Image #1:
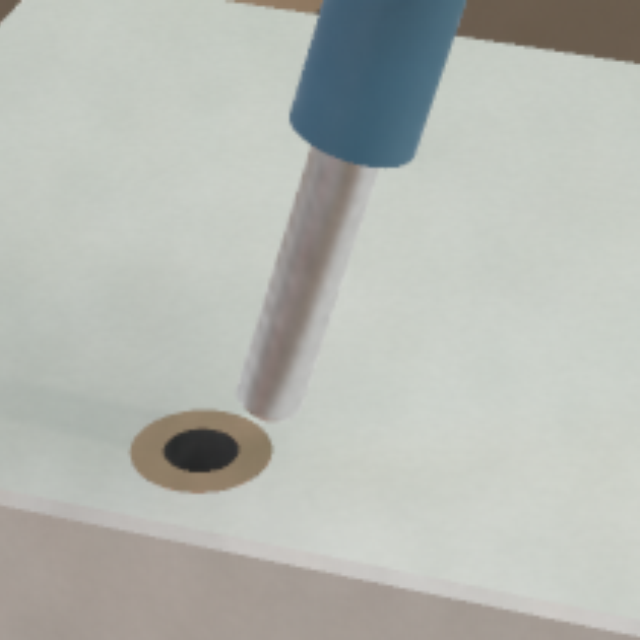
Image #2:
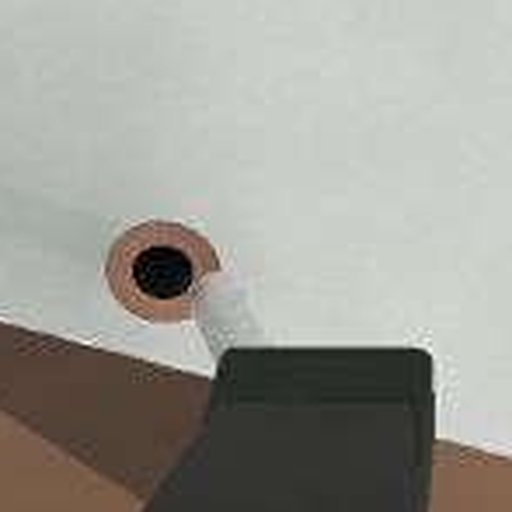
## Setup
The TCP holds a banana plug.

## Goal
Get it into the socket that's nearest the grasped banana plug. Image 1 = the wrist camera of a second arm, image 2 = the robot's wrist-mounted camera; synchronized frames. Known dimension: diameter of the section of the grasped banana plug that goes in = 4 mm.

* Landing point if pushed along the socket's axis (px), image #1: x=266, y=453
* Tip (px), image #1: x=265, y=408
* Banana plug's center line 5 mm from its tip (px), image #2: x=227, y=322

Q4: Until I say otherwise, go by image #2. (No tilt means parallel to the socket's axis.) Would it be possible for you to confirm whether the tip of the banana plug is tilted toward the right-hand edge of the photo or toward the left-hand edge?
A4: It is tilted toward the left-hand edge.

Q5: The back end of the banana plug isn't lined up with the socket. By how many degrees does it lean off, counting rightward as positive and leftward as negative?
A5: +15°
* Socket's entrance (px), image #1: x=201, y=451
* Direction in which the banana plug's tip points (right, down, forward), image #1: [-0.28, 0.74, 0.62]

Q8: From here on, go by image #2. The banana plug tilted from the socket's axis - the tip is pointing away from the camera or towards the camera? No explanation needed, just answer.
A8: Away

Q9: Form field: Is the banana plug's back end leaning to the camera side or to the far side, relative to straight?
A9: The back end leans 7° to the camera side.
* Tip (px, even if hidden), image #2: x=213, y=294
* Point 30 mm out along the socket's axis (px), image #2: x=110, y=496
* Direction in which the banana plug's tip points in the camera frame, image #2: [-0.34, -0.34, 0.87]
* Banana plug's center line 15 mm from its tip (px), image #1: x=337, y=182
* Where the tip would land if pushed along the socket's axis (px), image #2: x=216, y=274
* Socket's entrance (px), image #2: x=163, y=272
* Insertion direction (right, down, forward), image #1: [0.00, 0.73, 0.68]

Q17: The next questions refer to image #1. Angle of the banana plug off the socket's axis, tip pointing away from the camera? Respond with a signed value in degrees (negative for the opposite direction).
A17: -2

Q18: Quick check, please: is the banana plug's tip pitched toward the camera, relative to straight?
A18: Yes
